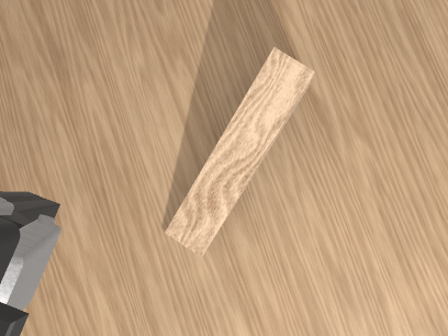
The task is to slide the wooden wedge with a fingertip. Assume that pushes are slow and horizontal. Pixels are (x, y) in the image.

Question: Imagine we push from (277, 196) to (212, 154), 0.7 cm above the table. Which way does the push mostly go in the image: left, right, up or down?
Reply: left

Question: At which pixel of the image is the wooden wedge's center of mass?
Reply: (253, 130)

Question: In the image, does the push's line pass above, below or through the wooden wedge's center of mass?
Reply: Below it

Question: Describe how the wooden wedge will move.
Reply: It slides, and turns clockwise by about 40° (seen from above).
